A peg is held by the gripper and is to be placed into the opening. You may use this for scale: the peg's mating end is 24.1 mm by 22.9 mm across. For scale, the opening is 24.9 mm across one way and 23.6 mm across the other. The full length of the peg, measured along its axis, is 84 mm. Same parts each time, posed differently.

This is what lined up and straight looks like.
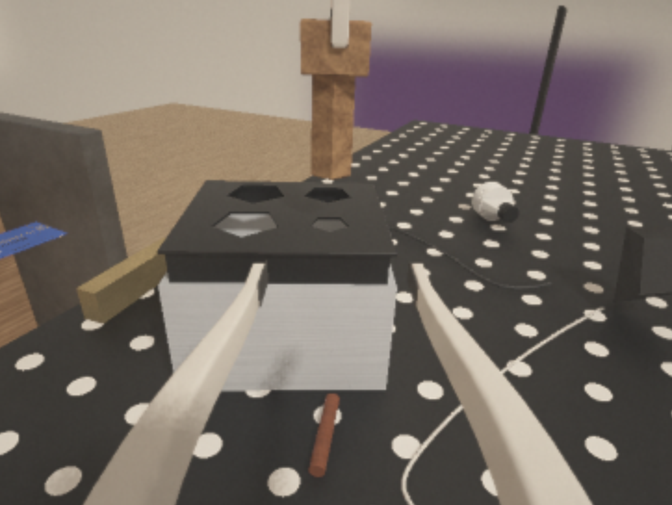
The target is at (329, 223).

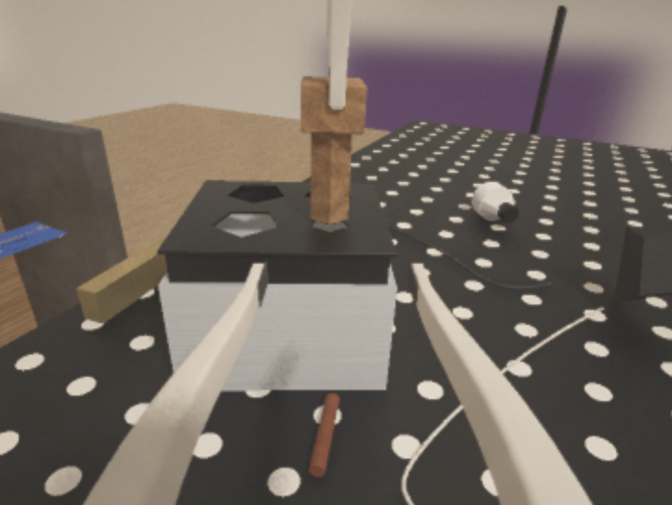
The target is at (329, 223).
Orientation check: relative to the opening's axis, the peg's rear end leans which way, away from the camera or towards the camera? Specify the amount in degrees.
0 deg
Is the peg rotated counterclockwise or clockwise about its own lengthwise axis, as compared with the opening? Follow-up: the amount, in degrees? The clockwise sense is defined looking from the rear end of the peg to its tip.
0 deg
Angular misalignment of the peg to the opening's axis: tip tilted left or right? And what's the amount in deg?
0 deg
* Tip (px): (329, 218)

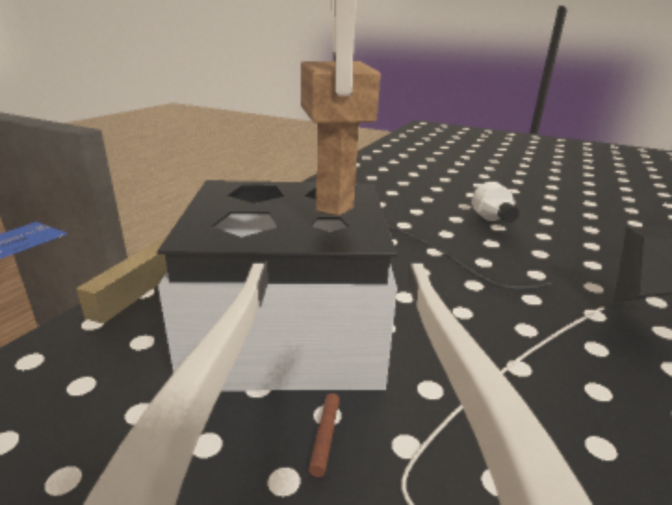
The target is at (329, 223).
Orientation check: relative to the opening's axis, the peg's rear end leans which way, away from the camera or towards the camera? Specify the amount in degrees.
Towards, 3 deg
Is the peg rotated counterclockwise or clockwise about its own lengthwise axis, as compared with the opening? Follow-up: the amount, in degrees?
Counterclockwise, 12 deg
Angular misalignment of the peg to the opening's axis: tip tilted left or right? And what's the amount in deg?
0 deg
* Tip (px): (333, 208)

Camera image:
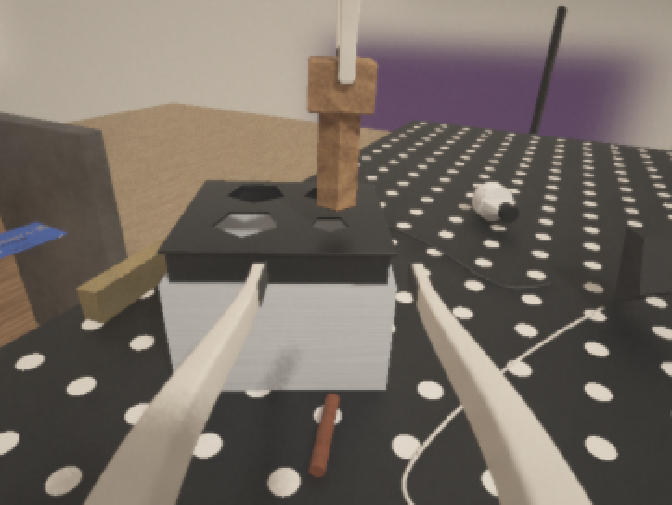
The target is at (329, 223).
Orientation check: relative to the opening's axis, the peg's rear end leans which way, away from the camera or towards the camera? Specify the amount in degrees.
0 deg
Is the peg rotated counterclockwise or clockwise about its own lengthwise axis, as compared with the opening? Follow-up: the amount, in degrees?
0 deg
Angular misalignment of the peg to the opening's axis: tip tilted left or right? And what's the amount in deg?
0 deg
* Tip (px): (336, 204)

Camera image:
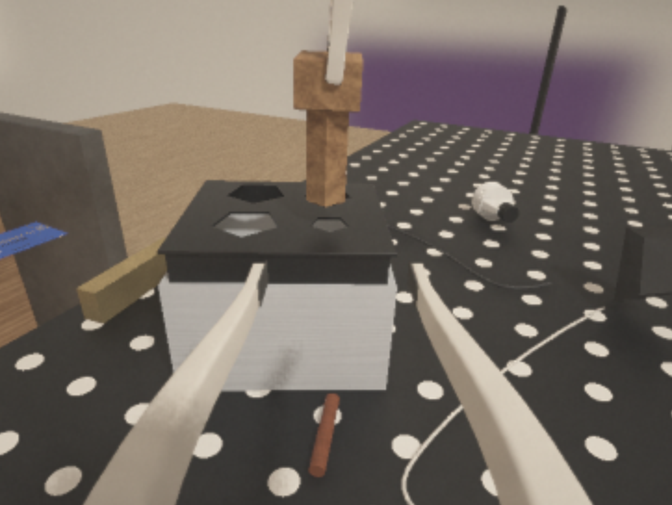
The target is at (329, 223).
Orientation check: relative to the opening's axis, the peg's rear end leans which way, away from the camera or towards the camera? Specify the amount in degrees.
Towards, 2 deg
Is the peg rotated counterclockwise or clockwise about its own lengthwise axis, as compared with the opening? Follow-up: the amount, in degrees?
Clockwise, 4 deg
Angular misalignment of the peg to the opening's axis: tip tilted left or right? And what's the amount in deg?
0 deg
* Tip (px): (325, 200)

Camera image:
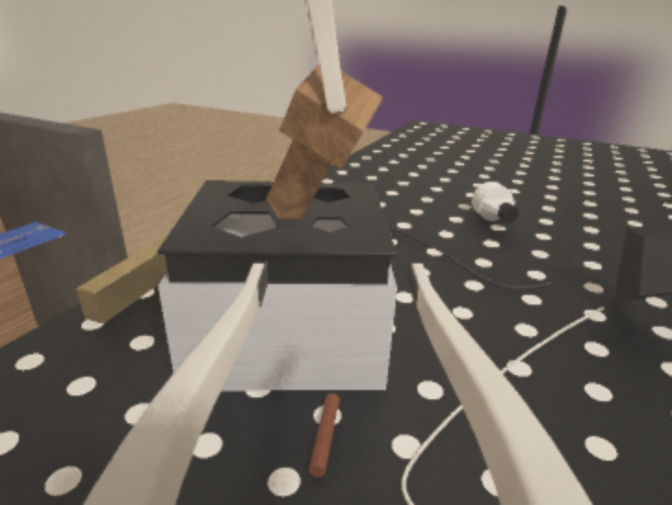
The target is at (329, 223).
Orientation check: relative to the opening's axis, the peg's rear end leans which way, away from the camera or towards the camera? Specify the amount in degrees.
Towards, 25 deg
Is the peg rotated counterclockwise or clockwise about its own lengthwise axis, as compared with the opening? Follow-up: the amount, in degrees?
Clockwise, 16 deg
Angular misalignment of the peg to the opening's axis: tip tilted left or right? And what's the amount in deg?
Left, 21 deg
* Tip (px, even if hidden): (285, 206)

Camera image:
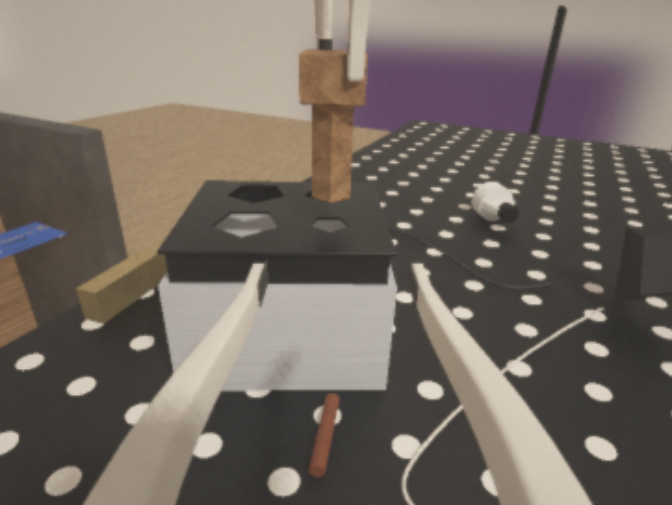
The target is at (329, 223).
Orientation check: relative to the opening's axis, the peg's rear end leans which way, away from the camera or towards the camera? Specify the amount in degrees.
Away, 1 deg
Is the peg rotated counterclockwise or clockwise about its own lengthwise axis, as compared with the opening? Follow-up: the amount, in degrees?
Clockwise, 4 deg
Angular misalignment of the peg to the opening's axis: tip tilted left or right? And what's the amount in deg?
0 deg
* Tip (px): (331, 197)

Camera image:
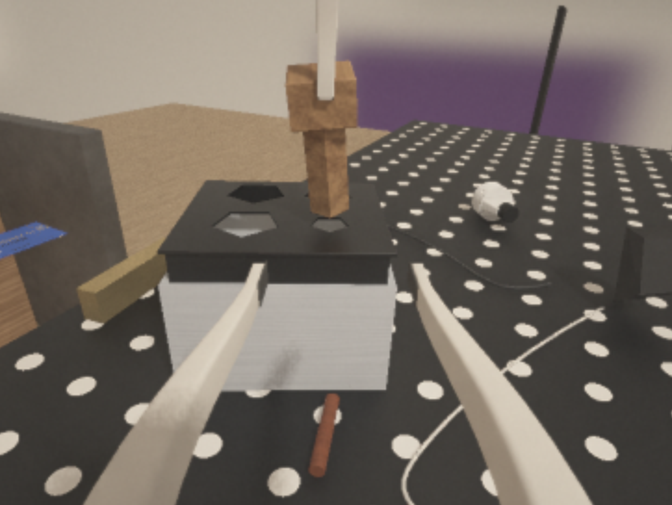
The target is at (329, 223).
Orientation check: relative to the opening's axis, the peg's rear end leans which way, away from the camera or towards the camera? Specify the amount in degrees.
Towards, 9 deg
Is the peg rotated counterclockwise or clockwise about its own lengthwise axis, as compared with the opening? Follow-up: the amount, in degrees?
Counterclockwise, 1 deg
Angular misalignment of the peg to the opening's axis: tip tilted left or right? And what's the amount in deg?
Right, 5 deg
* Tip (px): (329, 208)
